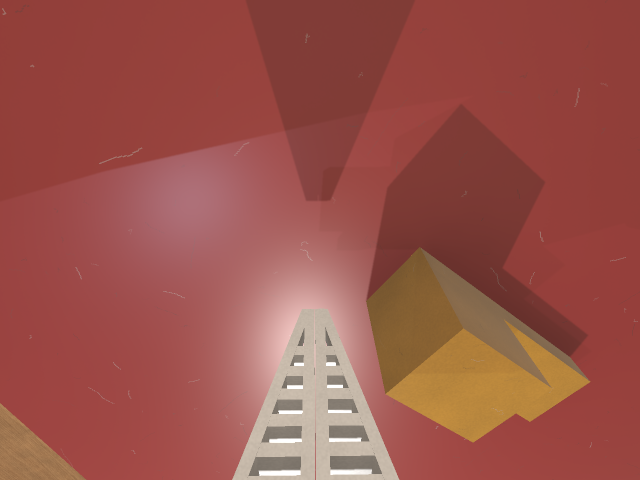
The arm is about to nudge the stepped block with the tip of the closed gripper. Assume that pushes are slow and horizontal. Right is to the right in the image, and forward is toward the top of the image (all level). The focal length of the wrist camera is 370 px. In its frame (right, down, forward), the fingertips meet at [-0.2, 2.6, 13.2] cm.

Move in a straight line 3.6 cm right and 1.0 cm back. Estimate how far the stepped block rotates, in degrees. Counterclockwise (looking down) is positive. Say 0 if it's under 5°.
0

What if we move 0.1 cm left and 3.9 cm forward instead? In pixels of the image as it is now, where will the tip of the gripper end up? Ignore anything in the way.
[311, 213]

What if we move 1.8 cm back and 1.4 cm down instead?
[315, 326]
